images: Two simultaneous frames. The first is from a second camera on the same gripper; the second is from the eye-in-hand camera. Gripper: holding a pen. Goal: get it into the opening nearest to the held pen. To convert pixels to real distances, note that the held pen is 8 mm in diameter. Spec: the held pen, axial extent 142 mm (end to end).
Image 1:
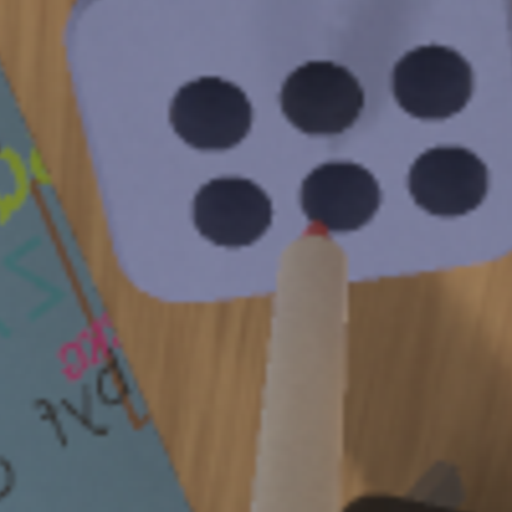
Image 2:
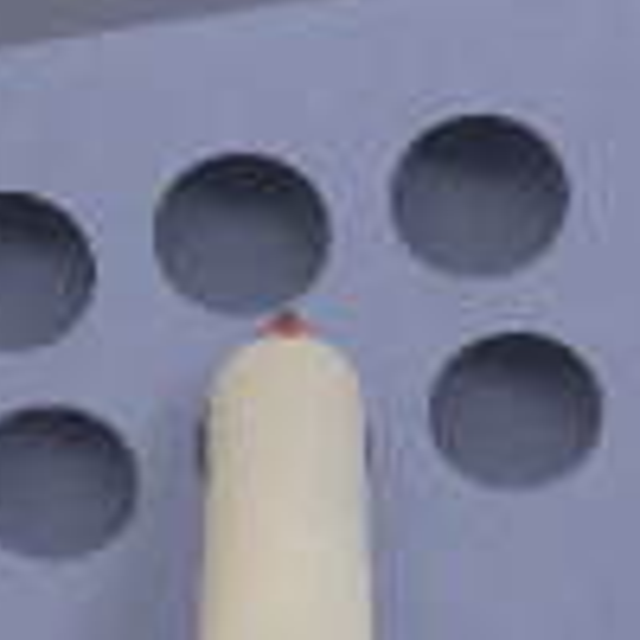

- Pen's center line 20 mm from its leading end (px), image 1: (310, 311)
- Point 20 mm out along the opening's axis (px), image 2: (237, 391)
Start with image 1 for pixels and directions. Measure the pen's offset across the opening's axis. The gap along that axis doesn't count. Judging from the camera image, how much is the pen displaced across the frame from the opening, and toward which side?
2.6 mm toward the left
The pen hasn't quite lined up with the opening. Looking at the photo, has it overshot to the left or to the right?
It has overshot to the left.
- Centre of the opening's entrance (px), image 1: (340, 196)
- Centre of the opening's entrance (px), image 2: (241, 235)
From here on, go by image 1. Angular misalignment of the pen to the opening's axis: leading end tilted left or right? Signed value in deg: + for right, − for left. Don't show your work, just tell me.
0
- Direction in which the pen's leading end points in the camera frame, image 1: [-0.01, -0.36, 0.93]
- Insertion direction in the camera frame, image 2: [0.00, -0.33, 0.94]
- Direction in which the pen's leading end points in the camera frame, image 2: [0.00, -0.33, 0.94]
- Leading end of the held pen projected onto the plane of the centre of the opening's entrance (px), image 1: (319, 186)
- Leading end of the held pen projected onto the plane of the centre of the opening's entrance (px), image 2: (286, 257)
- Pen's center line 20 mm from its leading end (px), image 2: (286, 485)
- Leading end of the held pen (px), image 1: (317, 218)
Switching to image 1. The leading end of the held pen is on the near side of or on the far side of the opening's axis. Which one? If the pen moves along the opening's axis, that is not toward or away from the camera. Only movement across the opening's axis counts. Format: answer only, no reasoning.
Near side
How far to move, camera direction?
1.2 mm away from the camera.
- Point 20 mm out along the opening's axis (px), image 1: (335, 283)
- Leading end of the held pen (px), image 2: (286, 316)
